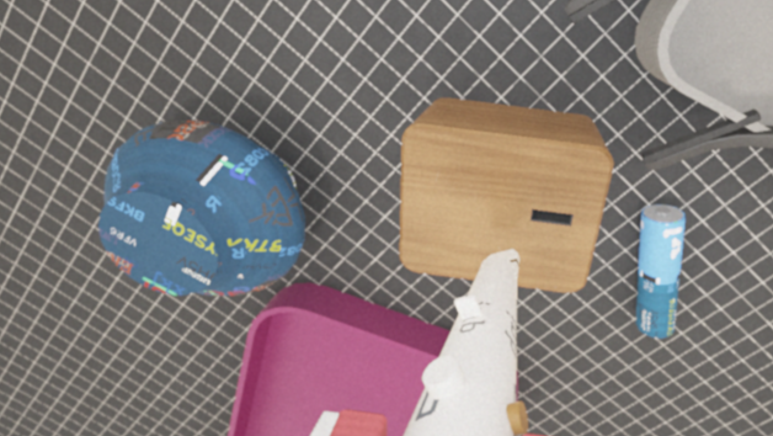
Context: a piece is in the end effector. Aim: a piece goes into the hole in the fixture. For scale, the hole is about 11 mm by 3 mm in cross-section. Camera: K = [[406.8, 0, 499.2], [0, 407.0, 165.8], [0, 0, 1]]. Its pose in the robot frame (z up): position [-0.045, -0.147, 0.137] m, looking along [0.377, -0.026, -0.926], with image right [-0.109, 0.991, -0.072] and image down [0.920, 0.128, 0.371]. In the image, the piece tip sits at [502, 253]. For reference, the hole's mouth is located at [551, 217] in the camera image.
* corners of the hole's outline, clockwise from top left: [533, 210], [571, 215], [569, 224], [531, 219]
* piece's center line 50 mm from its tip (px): [465, 420]
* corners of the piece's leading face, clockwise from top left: [491, 254], [512, 248], [514, 252], [492, 258]
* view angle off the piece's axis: 30 degrees
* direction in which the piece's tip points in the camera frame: [0.12, -0.29, 0.95]
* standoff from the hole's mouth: 1.2 cm
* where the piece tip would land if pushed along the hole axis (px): [505, 230]

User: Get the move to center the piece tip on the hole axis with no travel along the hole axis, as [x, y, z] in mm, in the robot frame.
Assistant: [-6.2, 12.7, 0.0]

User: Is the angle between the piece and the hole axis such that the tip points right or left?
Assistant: right

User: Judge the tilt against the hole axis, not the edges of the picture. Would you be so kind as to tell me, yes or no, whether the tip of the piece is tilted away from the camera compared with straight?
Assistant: Yes

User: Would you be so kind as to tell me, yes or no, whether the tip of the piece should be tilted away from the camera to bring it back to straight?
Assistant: No

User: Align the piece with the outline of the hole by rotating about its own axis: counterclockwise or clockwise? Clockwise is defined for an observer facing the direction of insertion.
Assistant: clockwise

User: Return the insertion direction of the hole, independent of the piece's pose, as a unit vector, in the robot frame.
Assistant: [0.00, 0.00, -1.00]

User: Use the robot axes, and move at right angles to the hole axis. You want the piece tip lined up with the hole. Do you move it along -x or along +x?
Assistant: -x

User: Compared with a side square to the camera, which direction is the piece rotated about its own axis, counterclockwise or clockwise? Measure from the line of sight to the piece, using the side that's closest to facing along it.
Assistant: counterclockwise

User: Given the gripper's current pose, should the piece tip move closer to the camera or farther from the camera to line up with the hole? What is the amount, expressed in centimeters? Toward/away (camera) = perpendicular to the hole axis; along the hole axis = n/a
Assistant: closer, 0.5 cm
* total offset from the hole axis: 1.4 cm
